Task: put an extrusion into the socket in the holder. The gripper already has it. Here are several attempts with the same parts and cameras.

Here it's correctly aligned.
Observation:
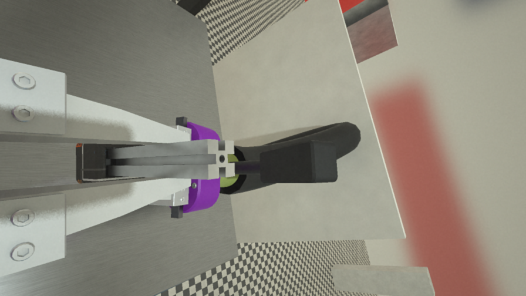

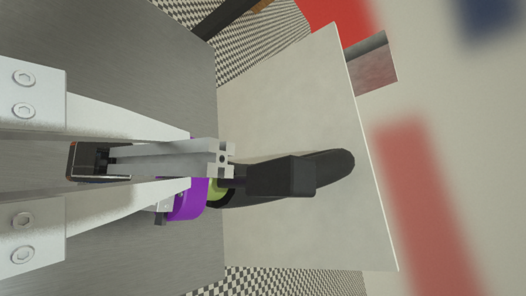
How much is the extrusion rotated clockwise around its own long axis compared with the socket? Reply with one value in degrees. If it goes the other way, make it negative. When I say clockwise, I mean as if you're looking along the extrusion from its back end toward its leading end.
0

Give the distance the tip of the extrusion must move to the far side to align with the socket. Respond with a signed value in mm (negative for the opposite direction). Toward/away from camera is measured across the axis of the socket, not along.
0
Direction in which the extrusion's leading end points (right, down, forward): [-0.83, 0.05, 0.55]
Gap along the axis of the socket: 15 mm

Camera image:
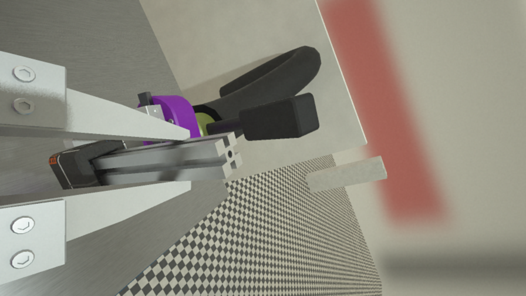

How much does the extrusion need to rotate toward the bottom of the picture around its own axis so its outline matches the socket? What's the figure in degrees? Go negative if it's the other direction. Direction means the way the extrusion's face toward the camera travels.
0

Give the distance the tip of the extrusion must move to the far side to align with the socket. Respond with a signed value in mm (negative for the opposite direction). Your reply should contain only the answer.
0
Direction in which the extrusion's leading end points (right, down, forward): [-0.90, 0.10, 0.43]
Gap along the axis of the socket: 1 mm

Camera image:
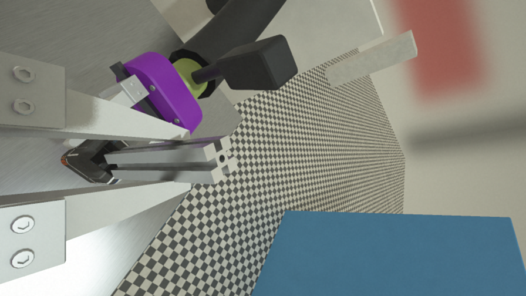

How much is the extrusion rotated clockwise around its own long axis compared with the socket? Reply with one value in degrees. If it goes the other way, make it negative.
+26

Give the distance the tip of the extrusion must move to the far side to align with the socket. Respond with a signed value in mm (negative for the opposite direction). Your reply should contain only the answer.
+2
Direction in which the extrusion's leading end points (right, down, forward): [-0.83, 0.05, 0.55]
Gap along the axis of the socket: 20 mm
